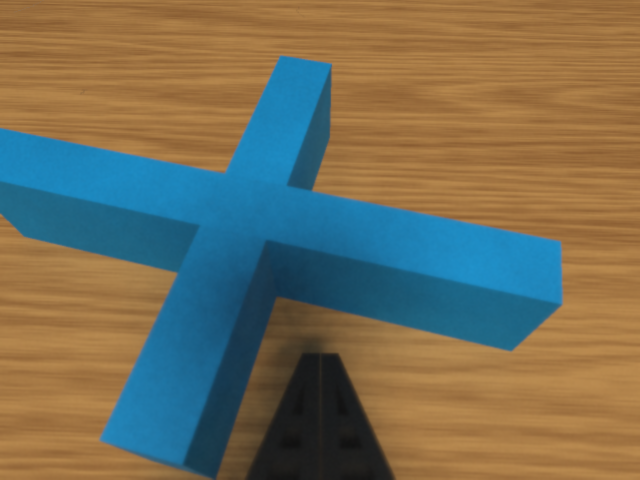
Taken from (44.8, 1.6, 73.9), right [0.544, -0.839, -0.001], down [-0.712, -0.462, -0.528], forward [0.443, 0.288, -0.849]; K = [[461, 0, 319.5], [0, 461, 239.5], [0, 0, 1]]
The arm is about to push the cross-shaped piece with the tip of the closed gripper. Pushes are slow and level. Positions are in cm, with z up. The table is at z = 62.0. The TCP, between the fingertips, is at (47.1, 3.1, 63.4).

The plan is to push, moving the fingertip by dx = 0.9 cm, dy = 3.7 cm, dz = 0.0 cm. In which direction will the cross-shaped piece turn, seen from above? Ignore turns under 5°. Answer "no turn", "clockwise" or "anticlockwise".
clockwise

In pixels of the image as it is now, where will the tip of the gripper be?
(217, 273)

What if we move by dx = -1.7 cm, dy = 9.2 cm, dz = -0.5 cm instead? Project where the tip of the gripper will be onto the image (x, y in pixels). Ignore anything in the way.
(6, 256)

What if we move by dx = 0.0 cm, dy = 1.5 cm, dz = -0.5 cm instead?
(269, 355)
